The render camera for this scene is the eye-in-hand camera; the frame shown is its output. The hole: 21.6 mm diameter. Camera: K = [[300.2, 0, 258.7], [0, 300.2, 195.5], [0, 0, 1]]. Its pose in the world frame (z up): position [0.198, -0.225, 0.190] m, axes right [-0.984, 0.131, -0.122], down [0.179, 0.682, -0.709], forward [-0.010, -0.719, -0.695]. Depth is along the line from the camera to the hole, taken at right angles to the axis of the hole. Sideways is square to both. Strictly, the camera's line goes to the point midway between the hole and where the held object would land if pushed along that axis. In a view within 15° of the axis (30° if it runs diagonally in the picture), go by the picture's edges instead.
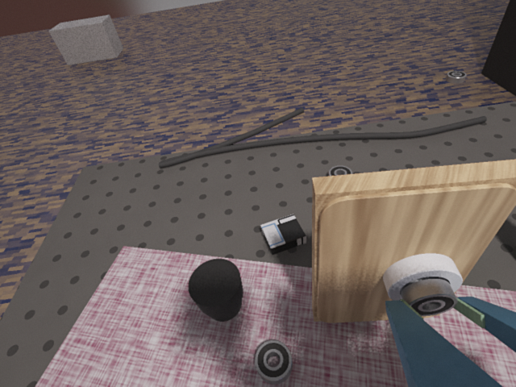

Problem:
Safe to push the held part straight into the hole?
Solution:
Yes. It's lined up and straight, so guide it straight in.
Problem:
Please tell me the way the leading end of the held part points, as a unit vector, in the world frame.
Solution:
[-0.14, -0.99, 0.00]
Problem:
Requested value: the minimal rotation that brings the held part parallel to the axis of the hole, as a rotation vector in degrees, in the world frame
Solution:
[0, 0, 0]
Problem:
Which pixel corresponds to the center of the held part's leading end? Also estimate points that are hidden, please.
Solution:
(425, 290)
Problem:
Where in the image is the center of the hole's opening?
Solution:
(424, 288)
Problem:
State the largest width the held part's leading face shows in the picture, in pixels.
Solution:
50 px
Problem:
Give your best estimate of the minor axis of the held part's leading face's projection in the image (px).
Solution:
21 px
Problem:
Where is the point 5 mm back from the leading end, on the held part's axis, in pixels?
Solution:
(429, 301)
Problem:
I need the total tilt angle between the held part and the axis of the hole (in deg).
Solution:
0.2°
